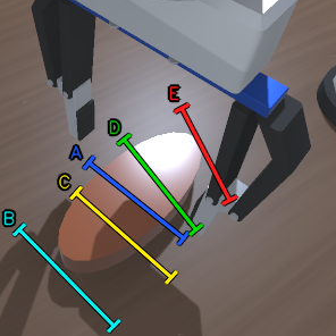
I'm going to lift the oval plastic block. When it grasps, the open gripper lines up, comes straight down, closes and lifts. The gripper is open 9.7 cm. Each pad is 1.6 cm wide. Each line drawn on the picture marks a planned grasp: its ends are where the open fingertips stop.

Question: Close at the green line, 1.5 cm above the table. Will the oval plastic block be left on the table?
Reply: No
